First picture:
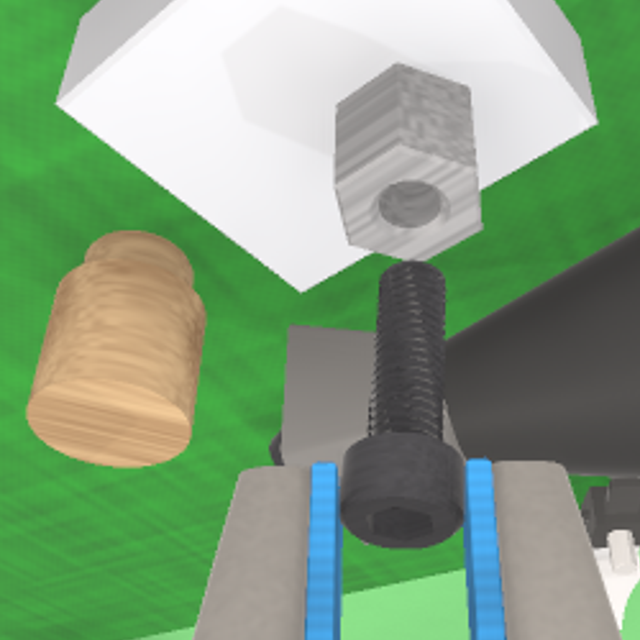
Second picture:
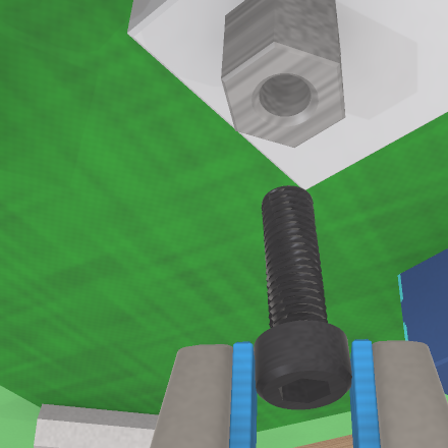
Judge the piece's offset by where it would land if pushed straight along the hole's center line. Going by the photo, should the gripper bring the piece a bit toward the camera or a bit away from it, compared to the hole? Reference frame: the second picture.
A bit toward the camera, 4 mm.

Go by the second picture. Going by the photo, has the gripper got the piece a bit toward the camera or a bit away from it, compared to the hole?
A bit away from the camera, 4 mm.

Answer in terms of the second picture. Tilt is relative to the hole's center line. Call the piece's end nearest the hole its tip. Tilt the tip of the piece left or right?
Right
